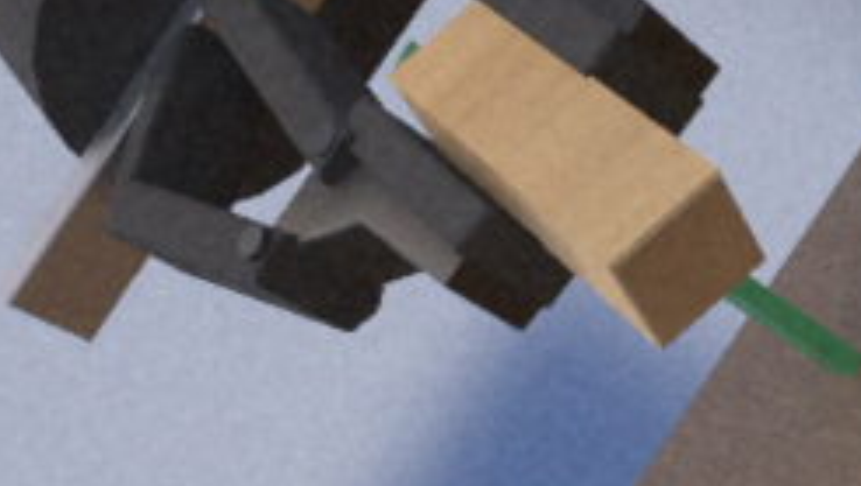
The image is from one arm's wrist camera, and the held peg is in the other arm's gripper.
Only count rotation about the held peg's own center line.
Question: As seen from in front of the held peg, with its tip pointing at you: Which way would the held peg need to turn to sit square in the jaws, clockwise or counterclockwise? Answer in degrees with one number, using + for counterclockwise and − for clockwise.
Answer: +16
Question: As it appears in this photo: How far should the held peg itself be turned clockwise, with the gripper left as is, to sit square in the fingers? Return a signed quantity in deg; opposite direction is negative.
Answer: -16
